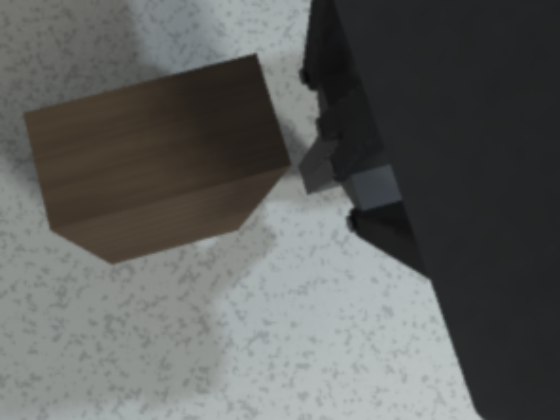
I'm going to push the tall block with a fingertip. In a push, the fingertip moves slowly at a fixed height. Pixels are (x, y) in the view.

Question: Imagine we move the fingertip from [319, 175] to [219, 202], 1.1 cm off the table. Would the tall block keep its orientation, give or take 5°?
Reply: Yes
